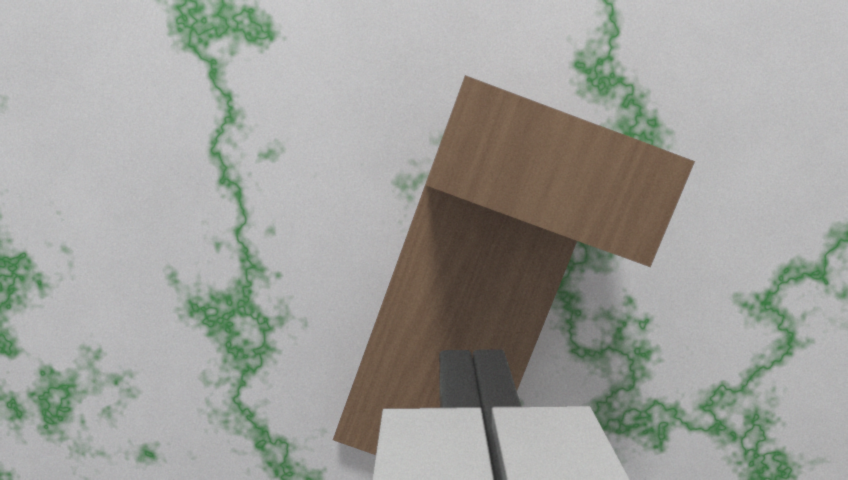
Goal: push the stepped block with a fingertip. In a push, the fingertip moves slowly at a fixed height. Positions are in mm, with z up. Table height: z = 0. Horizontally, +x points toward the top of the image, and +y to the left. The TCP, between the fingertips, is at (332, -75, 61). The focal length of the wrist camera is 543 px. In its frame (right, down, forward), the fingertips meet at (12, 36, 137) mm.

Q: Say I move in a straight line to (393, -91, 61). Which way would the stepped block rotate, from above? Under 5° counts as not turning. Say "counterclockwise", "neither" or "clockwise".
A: neither
